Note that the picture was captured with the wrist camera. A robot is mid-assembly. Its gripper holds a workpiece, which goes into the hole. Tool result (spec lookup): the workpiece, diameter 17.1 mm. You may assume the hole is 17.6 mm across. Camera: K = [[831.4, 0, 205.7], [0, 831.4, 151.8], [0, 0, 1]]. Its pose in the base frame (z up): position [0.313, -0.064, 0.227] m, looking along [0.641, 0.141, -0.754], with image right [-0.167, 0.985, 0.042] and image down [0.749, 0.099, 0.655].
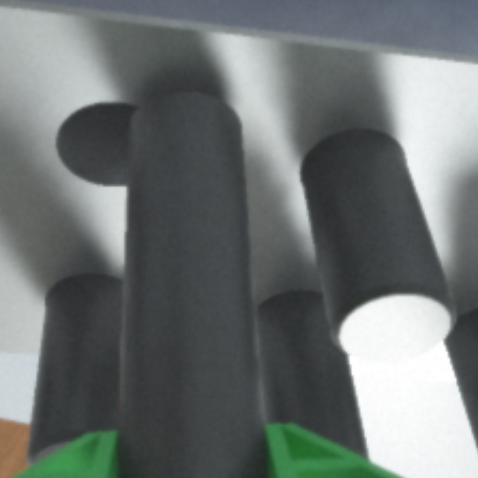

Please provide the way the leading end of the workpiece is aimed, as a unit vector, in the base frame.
[-0.20, -0.02, -0.98]
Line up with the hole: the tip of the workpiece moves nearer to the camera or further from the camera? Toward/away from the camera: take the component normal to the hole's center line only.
Further
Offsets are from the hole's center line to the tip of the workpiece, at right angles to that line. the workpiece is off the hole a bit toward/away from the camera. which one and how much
toward, 6.0 mm
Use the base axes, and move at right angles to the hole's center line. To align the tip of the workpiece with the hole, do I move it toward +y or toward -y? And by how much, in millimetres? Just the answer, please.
10.4 mm -y
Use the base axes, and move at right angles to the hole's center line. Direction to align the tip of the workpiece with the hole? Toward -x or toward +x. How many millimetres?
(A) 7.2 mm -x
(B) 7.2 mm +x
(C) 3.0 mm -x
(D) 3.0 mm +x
B
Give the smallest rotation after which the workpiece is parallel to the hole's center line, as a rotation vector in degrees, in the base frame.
[1, -12, 0]
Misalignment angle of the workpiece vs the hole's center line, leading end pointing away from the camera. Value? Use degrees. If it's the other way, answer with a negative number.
-12
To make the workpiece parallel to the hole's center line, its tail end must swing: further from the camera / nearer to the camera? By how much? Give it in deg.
12° nearer
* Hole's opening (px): (112, 146)
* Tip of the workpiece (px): (185, 124)
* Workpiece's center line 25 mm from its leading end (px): (188, 269)
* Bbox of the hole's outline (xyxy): [56, 101, 168, 186]
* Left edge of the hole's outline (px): (55, 145)
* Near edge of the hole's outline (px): (111, 101)
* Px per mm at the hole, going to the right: 6.4
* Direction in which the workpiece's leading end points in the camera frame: [-0.03, -0.79, 0.61]
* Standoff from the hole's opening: 1.6 mm
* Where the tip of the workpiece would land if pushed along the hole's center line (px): (184, 117)
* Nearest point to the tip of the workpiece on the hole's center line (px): (112, 152)
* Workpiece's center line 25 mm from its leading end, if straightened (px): (189, 246)
